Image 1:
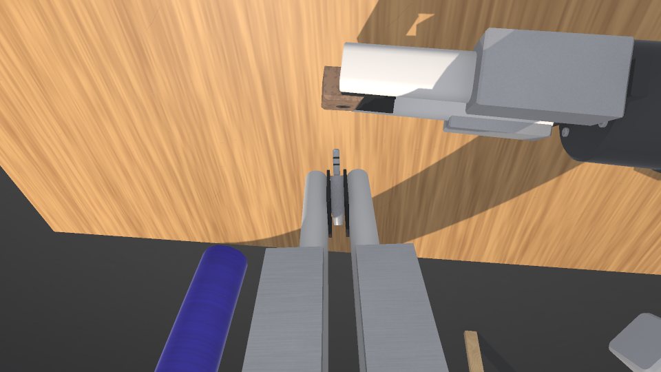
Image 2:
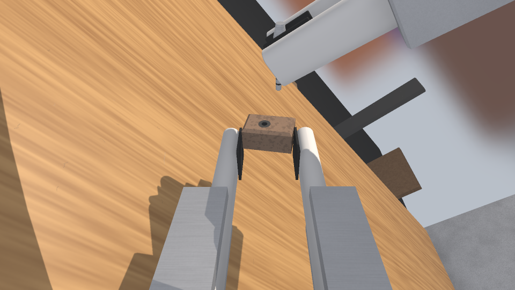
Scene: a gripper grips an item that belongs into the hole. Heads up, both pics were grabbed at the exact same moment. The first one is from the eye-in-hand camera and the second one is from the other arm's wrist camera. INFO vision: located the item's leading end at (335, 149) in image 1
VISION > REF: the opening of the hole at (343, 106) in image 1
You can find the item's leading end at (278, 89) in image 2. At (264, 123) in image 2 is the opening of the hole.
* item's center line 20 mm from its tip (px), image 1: (337, 186)
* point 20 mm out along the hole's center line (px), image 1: (341, 143)
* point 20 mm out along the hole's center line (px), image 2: (263, 97)
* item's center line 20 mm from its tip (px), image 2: (279, 59)
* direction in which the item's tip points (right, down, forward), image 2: [0.03, 0.71, 0.70]
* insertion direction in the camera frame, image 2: [0.05, 0.76, 0.64]
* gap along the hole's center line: 24.0 mm
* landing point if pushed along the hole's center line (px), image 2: (278, 121)
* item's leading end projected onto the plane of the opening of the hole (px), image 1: (337, 103)
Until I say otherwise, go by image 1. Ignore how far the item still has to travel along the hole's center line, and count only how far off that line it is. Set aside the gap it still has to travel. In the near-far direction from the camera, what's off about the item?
It's too near the camera.
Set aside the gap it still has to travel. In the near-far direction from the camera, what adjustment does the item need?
Move it farther from the camera.
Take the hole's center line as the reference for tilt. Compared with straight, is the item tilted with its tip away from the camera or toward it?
It's tilted with its tip away from the camera.
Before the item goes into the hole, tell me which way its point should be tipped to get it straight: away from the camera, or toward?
Toward
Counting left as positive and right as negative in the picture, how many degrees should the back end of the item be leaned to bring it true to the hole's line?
4.3°
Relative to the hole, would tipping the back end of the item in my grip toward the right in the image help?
No
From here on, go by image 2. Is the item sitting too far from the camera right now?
Yes
